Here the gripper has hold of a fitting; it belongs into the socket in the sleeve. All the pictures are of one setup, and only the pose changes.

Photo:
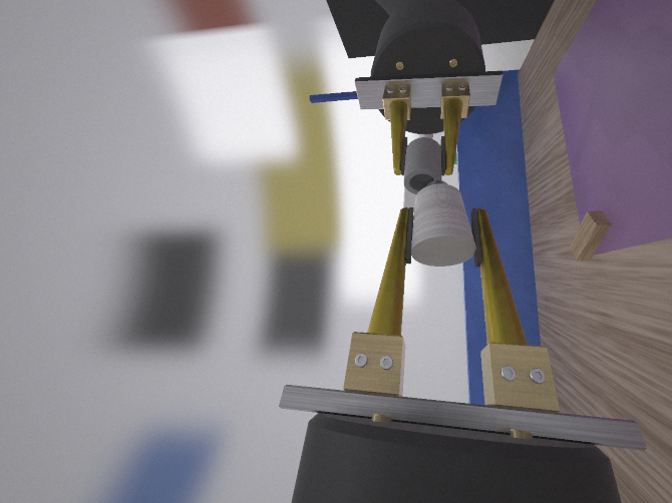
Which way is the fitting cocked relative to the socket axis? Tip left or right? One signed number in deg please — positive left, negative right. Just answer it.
4.1
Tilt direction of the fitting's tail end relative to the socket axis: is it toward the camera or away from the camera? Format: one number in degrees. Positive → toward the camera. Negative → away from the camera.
0.1
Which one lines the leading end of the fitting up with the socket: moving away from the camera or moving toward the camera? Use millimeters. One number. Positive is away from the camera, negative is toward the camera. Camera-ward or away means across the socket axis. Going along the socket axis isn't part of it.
1.5
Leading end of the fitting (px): [437, 188]
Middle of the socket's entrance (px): [422, 183]
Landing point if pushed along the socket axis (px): [437, 181]

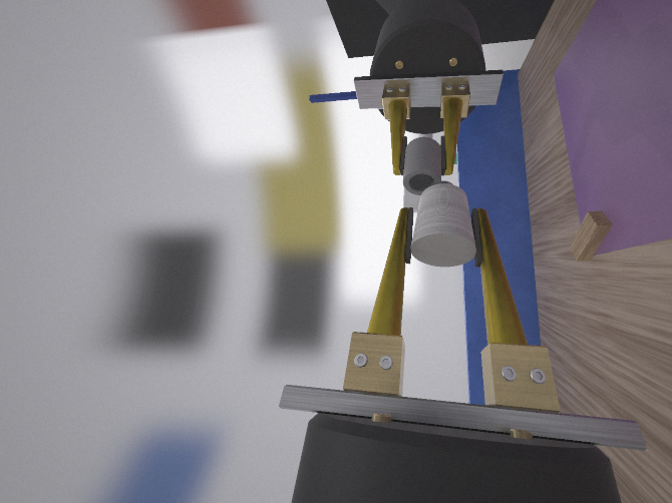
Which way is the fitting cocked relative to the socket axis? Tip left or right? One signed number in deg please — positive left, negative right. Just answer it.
-1.3
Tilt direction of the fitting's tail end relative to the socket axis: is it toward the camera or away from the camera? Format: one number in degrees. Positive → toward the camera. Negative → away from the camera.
2.4
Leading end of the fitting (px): [443, 188]
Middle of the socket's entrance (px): [421, 183]
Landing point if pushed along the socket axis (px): [443, 184]

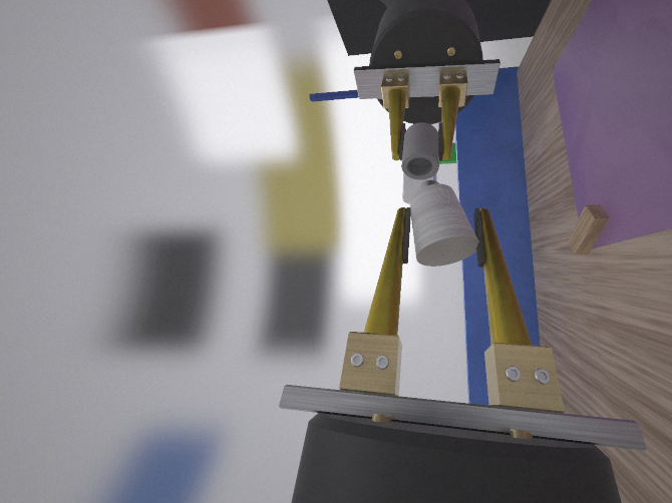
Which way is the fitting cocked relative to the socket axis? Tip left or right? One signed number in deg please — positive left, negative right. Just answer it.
14.3
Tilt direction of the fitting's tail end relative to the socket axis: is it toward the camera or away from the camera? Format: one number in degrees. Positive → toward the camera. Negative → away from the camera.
-2.2
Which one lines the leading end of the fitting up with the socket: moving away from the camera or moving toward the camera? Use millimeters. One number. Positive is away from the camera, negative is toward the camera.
-0.9
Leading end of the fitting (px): [428, 187]
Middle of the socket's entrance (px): [420, 167]
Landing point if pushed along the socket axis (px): [428, 169]

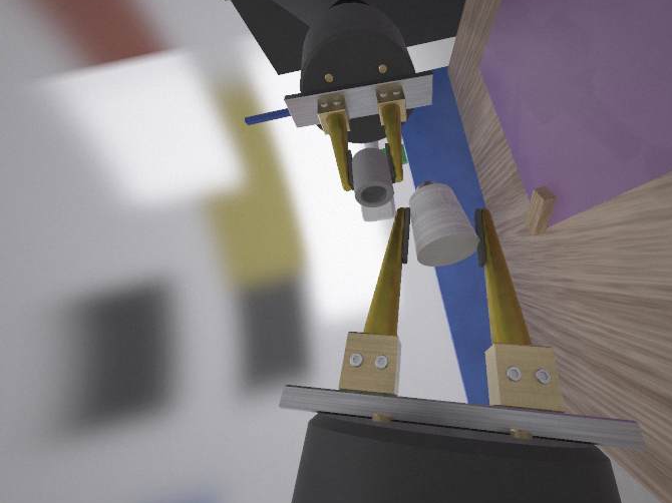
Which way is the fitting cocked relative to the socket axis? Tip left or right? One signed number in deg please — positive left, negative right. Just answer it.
1.9
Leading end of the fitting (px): [427, 188]
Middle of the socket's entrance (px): [374, 195]
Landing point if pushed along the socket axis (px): [427, 188]

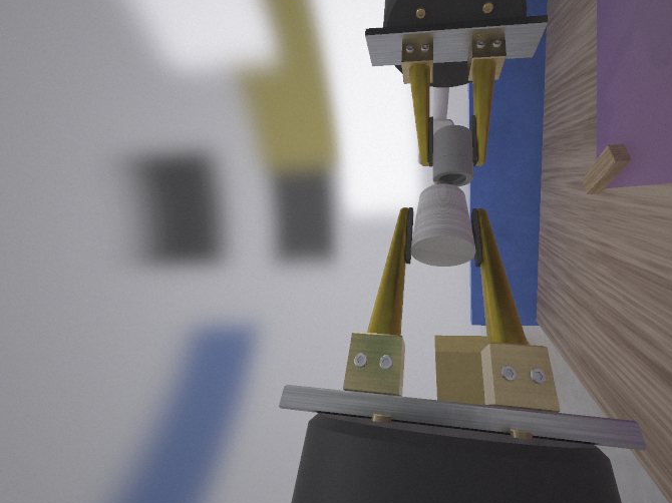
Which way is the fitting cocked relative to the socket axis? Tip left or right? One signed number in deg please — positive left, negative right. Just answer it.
0.9
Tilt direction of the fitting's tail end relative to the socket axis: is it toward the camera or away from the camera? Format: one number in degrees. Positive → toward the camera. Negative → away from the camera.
18.4
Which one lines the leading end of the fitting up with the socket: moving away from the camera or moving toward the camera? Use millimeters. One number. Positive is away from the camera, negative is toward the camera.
-1.3
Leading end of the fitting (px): [441, 188]
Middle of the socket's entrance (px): [452, 179]
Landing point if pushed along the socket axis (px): [441, 181]

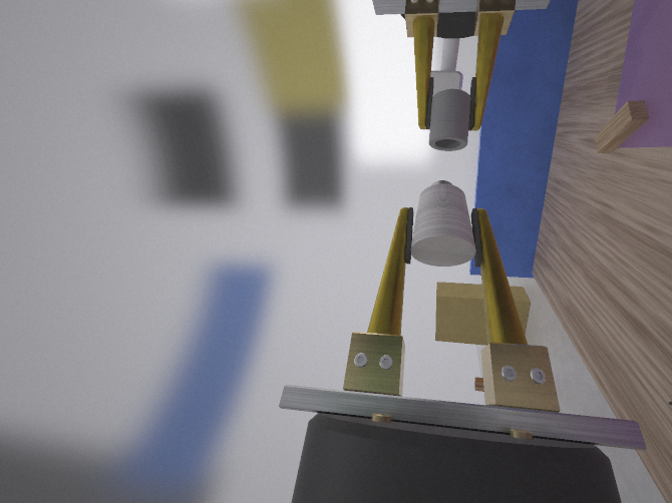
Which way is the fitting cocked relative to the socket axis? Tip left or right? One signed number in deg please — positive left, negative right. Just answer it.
3.9
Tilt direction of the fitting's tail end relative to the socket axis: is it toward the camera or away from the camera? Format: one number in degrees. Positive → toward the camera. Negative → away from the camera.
28.7
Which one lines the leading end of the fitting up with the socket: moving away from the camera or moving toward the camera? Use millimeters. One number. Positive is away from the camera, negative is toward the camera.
3.2
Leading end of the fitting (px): [441, 188]
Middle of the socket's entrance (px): [447, 144]
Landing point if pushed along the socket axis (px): [445, 142]

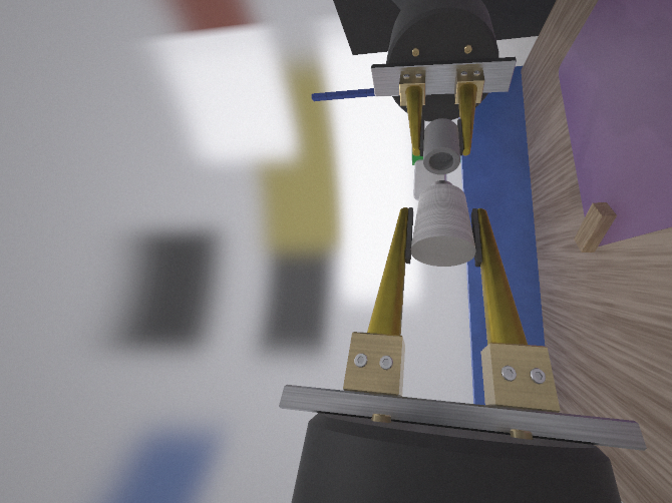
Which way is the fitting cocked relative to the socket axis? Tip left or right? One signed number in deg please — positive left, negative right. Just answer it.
0.0
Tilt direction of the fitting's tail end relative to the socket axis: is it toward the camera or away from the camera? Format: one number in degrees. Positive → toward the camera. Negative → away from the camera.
0.0
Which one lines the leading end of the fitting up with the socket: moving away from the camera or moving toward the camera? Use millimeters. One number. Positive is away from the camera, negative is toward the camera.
0.0
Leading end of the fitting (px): [441, 188]
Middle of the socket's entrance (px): [441, 162]
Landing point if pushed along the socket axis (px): [441, 162]
